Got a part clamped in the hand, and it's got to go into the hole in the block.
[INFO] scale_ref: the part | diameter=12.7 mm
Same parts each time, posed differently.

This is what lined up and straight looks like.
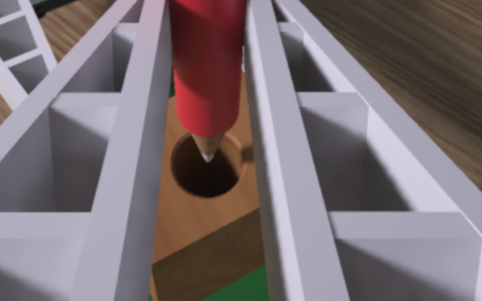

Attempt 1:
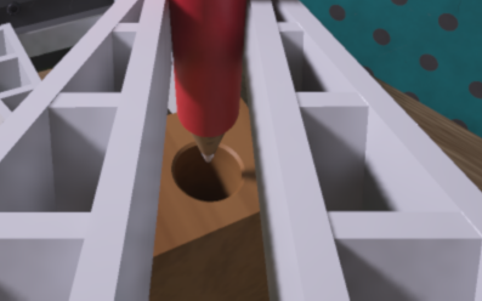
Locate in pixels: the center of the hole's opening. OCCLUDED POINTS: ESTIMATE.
[208, 170]

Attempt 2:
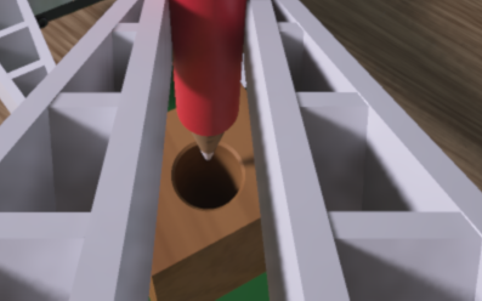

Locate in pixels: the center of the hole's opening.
[208, 174]

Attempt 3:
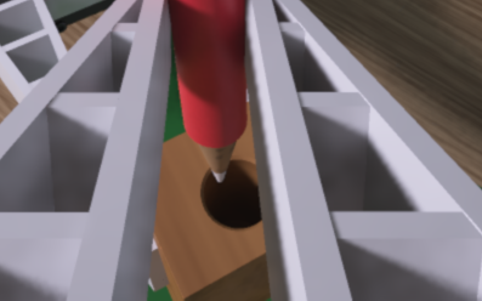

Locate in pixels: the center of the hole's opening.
[238, 191]

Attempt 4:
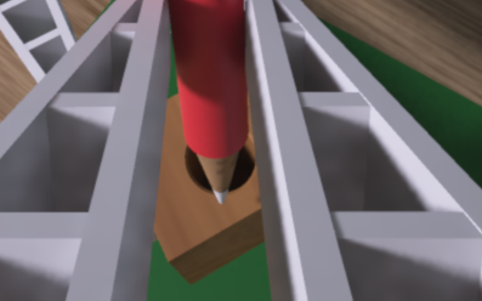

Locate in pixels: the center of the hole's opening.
[221, 156]

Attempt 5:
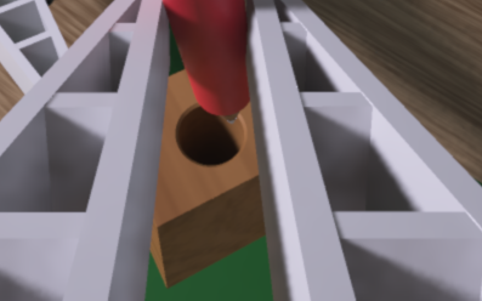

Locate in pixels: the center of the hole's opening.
[211, 132]
